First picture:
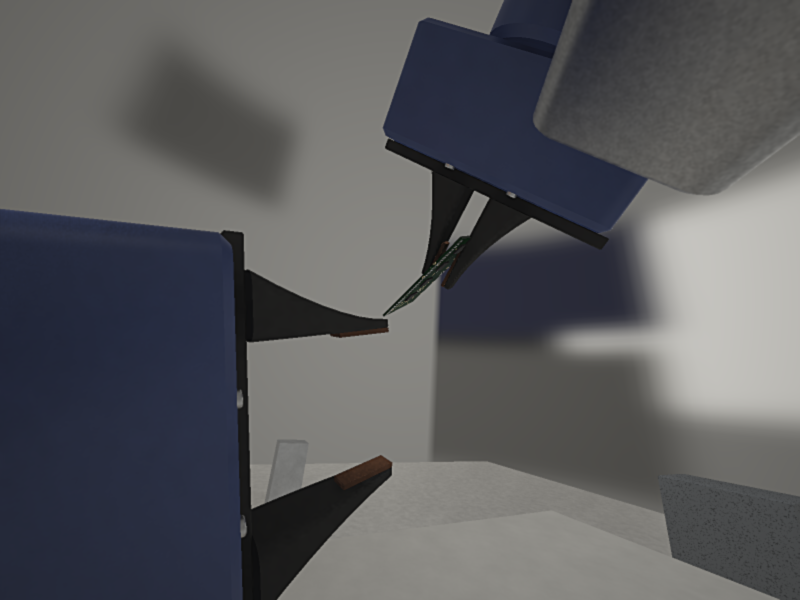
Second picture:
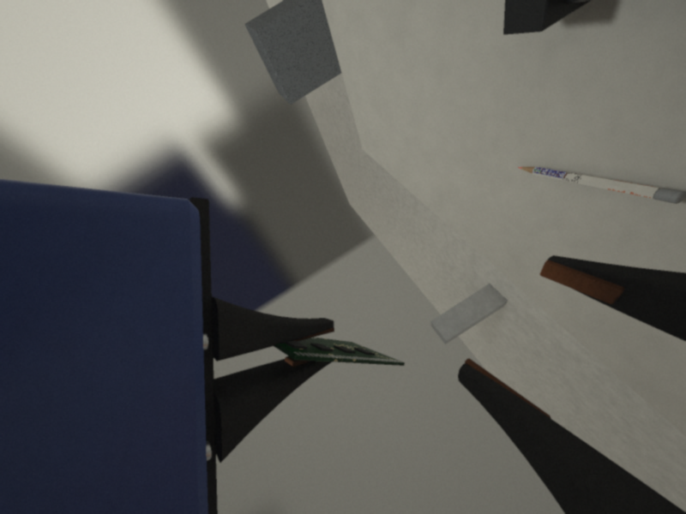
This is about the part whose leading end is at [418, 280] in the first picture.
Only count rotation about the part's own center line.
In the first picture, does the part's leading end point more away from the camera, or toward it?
toward
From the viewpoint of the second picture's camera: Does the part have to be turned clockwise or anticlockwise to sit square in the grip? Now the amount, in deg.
19° anticlockwise
